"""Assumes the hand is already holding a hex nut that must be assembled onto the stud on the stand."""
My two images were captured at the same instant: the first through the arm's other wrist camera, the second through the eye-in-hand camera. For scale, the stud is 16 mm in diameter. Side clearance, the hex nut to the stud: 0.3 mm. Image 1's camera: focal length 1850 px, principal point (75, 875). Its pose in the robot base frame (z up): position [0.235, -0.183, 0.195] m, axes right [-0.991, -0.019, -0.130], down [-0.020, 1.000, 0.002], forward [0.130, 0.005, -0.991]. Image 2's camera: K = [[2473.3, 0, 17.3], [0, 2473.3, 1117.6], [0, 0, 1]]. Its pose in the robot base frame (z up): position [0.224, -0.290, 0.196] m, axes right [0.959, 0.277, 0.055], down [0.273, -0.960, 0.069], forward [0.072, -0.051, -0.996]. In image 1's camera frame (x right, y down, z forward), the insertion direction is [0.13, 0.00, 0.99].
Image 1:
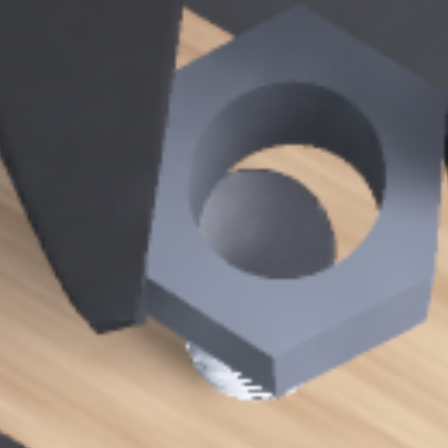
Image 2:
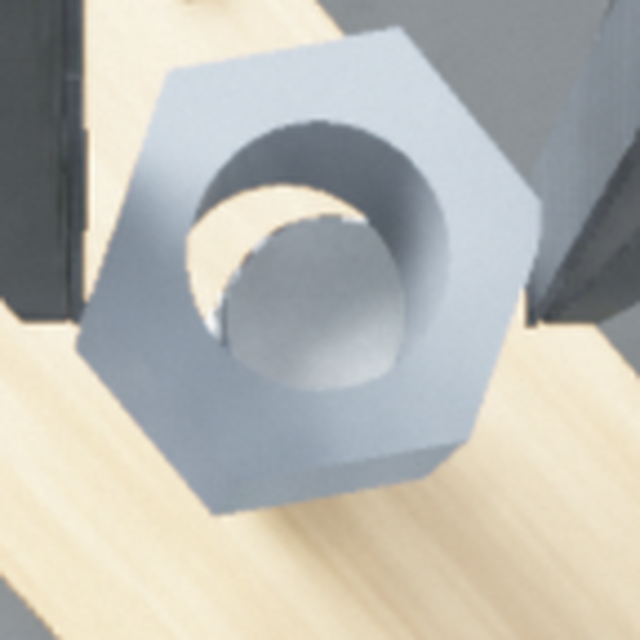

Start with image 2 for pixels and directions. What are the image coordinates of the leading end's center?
(284, 311)

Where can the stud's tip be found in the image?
(331, 325)

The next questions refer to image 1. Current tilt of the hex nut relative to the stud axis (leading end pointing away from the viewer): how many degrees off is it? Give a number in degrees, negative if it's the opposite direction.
0

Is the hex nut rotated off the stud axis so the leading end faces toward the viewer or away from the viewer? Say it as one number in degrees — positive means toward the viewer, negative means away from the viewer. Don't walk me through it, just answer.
0

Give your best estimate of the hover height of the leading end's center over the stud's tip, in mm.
1.9 mm

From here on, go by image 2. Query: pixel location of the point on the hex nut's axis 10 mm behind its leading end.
(310, 271)

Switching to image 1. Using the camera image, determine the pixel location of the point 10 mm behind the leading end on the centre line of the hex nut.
(286, 196)

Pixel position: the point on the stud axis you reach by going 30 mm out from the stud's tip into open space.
(236, 118)

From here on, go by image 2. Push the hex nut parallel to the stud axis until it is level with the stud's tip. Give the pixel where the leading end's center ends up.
(280, 318)

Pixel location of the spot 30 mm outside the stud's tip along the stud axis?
(426, 193)

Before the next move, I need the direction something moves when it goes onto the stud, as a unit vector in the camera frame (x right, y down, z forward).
[-0.05, -0.07, 1.00]

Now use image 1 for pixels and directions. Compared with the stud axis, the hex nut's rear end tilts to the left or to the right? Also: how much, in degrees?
0°

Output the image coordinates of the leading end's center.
(288, 236)

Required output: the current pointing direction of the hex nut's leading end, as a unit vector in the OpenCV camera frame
[0.13, 0.00, 0.99]

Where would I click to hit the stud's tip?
(250, 249)

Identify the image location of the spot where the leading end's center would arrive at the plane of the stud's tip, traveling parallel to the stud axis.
(289, 242)

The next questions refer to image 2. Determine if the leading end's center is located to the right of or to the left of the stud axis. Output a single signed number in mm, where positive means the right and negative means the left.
-3.5

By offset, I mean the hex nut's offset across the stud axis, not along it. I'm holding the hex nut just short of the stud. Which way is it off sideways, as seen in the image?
Left.
